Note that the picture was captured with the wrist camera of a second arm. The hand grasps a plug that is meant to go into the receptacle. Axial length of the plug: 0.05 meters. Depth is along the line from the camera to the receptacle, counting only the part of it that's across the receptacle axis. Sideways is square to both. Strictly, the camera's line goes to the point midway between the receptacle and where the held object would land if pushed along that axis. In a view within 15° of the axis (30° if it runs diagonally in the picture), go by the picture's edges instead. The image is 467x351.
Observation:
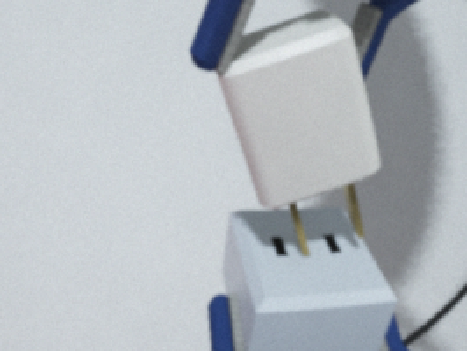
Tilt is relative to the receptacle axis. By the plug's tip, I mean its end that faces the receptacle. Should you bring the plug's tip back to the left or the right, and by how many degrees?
The left, 20°
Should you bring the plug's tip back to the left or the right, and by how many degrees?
The left, 20°
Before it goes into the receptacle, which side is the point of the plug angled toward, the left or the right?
It's angled toward the right.
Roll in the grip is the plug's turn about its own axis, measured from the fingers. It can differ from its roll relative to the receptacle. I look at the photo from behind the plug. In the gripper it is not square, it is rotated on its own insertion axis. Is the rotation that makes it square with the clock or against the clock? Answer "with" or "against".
against
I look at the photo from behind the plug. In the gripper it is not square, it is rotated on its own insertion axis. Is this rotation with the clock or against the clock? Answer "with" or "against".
with
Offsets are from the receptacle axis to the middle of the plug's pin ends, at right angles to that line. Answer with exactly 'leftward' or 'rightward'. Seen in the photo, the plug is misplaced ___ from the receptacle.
rightward
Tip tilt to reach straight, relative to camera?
9° toward the camera.
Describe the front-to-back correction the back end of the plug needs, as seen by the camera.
Leaning away from the camera
